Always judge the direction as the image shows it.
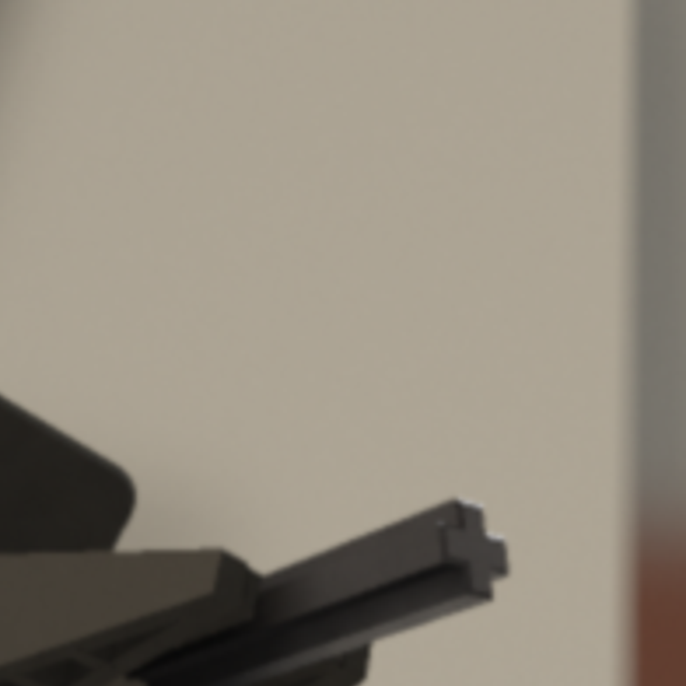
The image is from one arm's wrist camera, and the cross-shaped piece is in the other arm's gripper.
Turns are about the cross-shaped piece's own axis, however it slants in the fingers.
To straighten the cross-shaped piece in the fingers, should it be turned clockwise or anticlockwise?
clockwise

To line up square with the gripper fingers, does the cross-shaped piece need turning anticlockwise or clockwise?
clockwise
